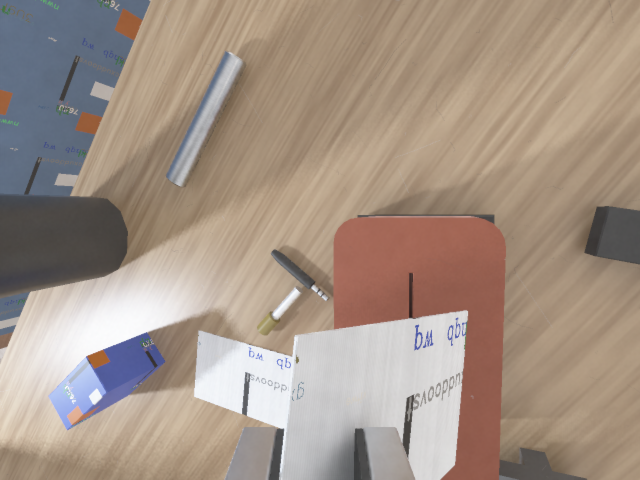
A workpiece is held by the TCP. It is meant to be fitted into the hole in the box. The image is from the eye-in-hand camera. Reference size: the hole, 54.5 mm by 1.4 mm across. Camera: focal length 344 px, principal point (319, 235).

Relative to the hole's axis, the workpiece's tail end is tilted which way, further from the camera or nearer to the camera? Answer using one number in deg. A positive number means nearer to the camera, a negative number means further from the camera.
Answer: 8

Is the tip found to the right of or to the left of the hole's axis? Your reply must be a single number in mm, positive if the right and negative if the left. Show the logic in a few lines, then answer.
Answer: Tip at (460, 386), hole at (410, 338)
Gap along the axis ≈ 15.3 mm
Pushed straight in, it lands at (459, 368)
Its miss has a component of 52.9 px to the right
Scale that way ≈ 2.63 px/mm
Offset = 52.9 / 2.63 = 20.1 mm
Answer: 20.1

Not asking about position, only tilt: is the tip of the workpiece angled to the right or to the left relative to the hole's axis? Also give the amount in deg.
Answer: 22° right

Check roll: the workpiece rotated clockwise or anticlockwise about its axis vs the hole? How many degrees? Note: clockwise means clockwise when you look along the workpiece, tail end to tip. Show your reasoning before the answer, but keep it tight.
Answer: Across its tip, its midline runs from (454, 459) to (466, 314)
Matched to the hole, that would run from (456, 461) to (464, 314)
So it's rolled about 2° clockwise
Answer: 2° clockwise

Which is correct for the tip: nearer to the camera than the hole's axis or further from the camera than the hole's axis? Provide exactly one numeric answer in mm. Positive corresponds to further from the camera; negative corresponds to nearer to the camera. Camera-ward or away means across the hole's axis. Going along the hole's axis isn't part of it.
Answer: 8.0

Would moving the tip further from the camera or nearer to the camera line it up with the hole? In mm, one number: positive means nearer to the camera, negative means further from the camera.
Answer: 8.0

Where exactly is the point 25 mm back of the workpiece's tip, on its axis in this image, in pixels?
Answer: (430, 404)

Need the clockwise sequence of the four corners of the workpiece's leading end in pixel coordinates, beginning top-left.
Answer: (465, 314), (468, 314), (455, 460), (452, 459)

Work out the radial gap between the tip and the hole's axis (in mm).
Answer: 21.7
